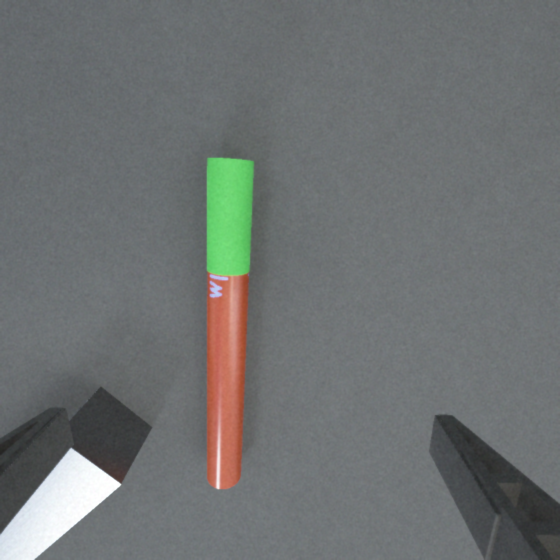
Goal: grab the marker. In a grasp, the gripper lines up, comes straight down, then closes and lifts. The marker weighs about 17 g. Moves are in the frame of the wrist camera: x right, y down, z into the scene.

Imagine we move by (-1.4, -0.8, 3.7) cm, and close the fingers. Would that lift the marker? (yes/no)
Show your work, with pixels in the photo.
Open fingertips: (95, 360) and (345, 364)
Their height above the table: 2.3 cm
Way in: clear.
Between the pads: nothing. They close 0.7 cm short of it.
Answer: no

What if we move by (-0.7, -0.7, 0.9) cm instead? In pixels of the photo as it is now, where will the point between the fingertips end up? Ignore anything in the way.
(225, 391)

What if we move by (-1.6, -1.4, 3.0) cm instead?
(209, 349)

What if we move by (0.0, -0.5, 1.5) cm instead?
(253, 392)

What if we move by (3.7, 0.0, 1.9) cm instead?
(370, 402)

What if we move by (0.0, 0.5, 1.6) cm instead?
(253, 421)

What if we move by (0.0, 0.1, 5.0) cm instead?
(260, 378)

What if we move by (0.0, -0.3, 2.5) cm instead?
(255, 387)

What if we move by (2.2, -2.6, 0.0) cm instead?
(332, 328)
